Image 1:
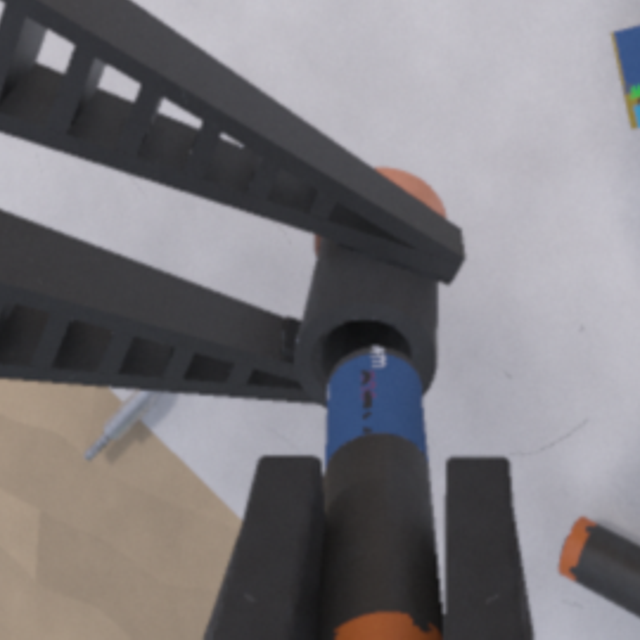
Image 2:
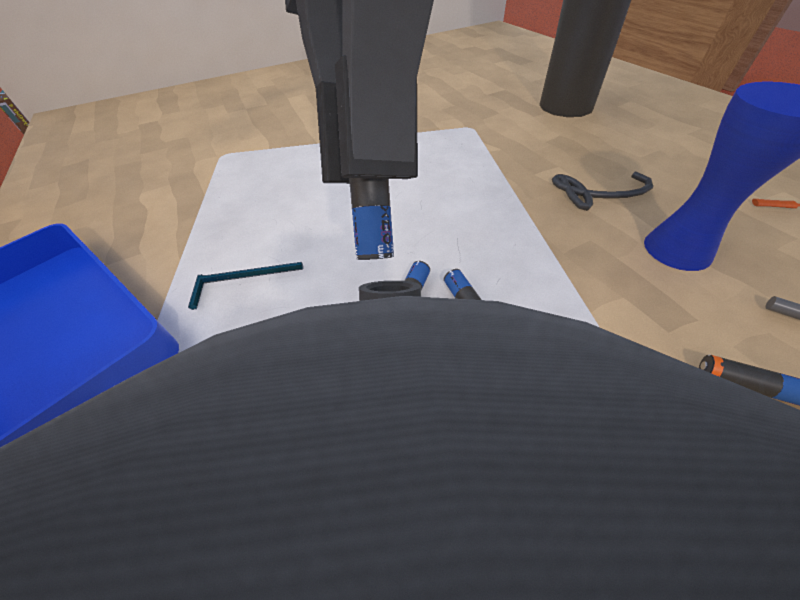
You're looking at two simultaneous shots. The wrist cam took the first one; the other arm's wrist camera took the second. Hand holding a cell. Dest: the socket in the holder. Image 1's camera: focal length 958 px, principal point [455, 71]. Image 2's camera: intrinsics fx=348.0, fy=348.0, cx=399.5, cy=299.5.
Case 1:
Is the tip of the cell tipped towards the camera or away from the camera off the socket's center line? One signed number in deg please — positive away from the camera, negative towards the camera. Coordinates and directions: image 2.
-5
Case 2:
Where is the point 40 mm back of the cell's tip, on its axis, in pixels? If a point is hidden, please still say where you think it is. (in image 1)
[381, 615]
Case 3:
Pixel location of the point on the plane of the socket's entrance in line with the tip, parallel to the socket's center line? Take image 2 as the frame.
[376, 286]
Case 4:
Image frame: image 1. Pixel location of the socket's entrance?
[365, 362]
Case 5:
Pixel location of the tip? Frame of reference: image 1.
[374, 384]
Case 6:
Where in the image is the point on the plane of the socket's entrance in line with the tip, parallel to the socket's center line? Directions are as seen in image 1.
[379, 340]
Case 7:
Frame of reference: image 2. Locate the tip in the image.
[375, 258]
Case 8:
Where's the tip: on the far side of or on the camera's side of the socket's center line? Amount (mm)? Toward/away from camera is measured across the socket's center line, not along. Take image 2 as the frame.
Far side, 0.3 mm
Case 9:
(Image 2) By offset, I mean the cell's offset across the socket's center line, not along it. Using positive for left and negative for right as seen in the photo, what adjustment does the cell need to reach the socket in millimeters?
-5.1 mm
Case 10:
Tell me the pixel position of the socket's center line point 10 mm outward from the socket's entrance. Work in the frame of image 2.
[389, 260]
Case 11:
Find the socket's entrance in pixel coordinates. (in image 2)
[389, 286]
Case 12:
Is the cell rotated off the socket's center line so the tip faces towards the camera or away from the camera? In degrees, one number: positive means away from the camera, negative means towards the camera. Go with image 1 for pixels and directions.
1
